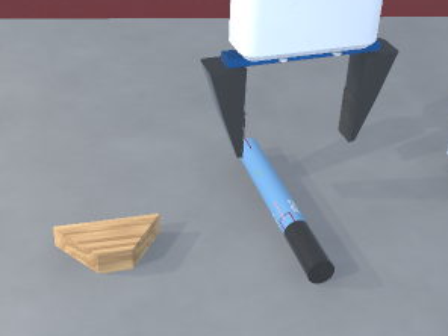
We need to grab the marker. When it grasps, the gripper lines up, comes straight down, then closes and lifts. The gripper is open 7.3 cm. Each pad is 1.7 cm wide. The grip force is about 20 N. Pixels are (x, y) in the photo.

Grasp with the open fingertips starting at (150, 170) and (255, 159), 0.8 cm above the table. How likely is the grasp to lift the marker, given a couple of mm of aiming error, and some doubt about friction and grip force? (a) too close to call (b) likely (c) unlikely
c
